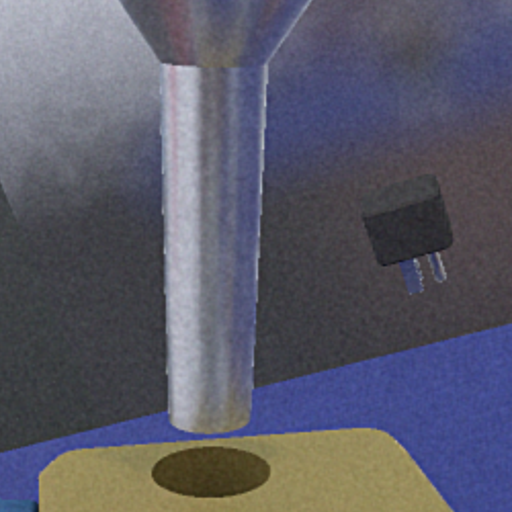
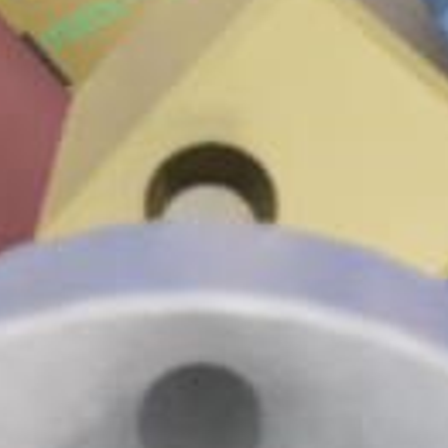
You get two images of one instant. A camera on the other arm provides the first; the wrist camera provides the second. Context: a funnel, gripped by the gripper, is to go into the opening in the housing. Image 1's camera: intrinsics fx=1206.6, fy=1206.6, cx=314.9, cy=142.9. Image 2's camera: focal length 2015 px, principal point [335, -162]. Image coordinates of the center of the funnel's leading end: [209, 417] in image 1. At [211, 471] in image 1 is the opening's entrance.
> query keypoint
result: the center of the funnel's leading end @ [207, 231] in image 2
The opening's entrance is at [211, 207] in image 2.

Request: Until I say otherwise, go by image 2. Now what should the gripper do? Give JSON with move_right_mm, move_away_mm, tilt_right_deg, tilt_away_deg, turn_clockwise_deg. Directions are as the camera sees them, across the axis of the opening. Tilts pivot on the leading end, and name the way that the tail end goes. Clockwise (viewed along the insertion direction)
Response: {"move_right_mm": 0.2, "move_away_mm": -0.1, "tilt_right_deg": 0, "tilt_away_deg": 0, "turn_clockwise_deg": 0}
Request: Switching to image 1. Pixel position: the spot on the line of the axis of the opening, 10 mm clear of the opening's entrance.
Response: [212, 380]
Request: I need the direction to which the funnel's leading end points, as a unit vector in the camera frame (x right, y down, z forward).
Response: [-0.02, 0.99, 0.16]
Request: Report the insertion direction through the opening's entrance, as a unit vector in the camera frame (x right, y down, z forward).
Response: [-0.02, 0.99, 0.16]
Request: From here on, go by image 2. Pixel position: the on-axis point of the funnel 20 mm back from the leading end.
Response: [204, 323]
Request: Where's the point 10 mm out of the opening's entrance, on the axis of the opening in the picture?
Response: [209, 247]
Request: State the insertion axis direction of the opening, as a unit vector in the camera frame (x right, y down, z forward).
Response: [-0.05, -0.17, 0.98]
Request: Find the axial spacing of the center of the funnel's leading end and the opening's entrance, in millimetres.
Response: 5.9
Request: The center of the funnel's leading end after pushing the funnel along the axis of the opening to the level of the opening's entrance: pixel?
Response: [208, 208]
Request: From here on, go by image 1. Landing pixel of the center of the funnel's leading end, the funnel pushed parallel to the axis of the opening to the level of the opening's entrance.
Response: [209, 470]
